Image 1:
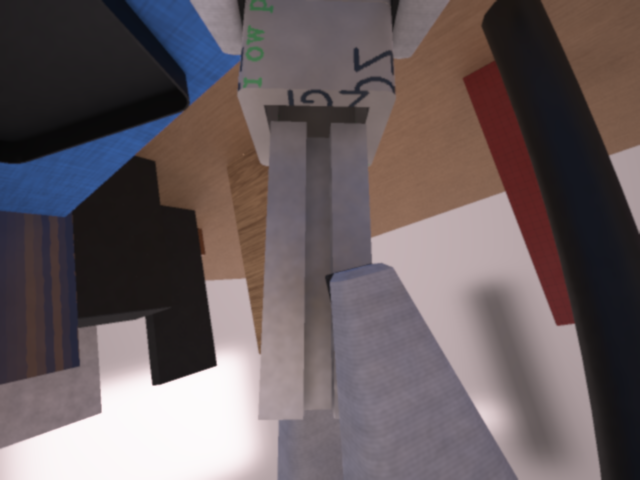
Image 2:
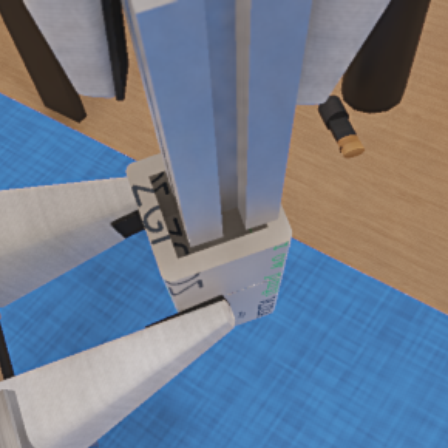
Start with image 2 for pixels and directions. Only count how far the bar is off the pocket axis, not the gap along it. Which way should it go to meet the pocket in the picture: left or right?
Left
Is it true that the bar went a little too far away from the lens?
Yes
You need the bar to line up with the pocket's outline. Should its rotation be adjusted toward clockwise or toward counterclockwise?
It should be adjusted toward counterclockwise.
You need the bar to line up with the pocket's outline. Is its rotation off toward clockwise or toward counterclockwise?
It's off toward clockwise.
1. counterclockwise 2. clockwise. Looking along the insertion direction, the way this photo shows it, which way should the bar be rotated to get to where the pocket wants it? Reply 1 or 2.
1
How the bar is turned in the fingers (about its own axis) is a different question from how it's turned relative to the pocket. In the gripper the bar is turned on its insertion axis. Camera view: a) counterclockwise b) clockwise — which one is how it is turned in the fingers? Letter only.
a
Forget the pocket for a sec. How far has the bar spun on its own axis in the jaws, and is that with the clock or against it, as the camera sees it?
18 degrees against the clock
